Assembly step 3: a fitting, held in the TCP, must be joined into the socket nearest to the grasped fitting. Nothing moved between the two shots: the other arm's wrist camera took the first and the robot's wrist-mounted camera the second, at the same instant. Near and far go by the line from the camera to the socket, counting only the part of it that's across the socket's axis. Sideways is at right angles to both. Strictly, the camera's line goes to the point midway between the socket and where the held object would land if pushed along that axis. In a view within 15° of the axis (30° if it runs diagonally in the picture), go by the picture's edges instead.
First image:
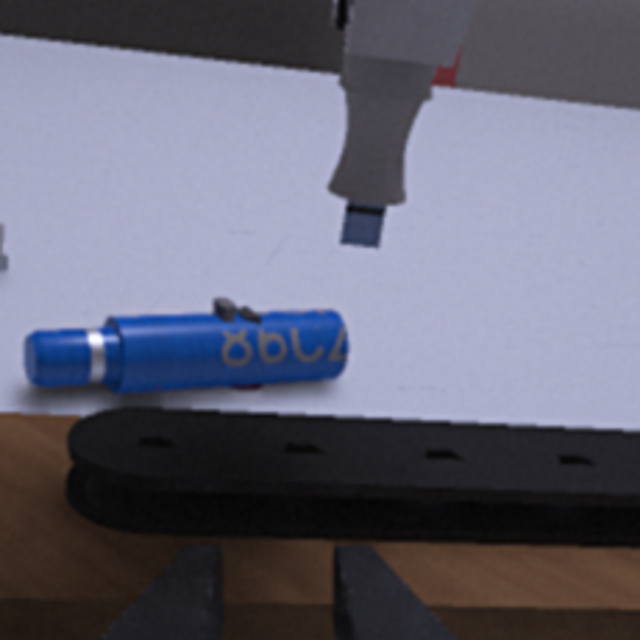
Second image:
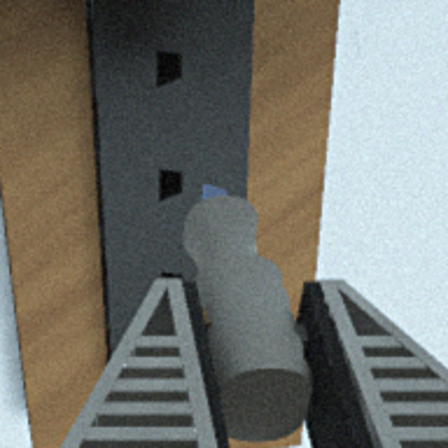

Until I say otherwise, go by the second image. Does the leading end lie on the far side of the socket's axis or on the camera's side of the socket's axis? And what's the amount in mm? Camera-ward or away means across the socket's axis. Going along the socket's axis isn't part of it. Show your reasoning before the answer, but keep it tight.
The second image: leading end at (212, 199), socket at (169, 67)
The first image: leading end at (358, 242), socket at (302, 447)
Let g be the gap along the axis, d the offset away from the second image's camera, and s the offset to the right in the second image
s ≈ -1.6 mm
In the second image it looks 17.6 mm out along the axis: 0.5 g + 0.87 d + 0.01 s = 17.6
In the first image it looks 27.2 mm out along the axis: 0.91 g + 0.22 d + 0.34 s = 27.2
Solving: g = 29.7 mm, d = 3.2 mm
So: 3.2 mm to the far side

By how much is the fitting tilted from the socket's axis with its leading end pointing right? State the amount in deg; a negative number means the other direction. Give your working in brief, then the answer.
Leading end at (212, 199)
30 mm back along its center line: (250, 355)
If it were straight, that would be at (275, 351)
The difference has a component of 24.4 px left
At about 9.36 px/mm, that's 24.4 / 9.36 = 2.6 mm
Its rear end leans asin(2.6 / 30) = 5° that way, so its leading end points right
So: 5

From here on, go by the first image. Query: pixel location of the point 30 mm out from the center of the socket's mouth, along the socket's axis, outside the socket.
(330, 236)

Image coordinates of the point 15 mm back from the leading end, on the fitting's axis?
(378, 127)

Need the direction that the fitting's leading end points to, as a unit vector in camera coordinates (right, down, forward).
[-0.13, 0.88, 0.46]

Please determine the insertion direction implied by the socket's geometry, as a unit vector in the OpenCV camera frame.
[-0.11, 0.92, 0.38]

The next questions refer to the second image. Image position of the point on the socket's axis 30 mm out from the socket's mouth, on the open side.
(217, 177)

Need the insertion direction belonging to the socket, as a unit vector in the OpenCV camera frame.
[-0.09, -0.63, 0.77]

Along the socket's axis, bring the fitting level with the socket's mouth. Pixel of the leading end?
(167, 89)

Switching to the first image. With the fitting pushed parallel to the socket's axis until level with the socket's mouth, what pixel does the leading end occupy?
(327, 449)
